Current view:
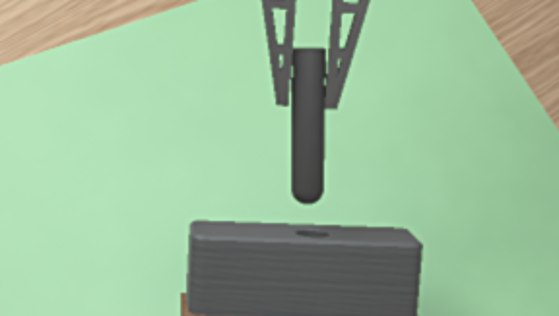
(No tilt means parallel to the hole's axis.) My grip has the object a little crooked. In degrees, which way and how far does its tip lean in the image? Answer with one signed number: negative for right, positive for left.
-3°

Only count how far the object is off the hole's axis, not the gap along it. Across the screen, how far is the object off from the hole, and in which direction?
3 mm to the left

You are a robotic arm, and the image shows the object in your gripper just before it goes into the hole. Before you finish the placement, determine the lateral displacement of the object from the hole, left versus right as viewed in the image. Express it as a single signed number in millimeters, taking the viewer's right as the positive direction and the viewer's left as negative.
-3 mm

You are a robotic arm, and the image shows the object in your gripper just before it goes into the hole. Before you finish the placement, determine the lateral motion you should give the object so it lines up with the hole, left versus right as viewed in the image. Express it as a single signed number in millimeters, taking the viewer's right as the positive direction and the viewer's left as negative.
+3 mm
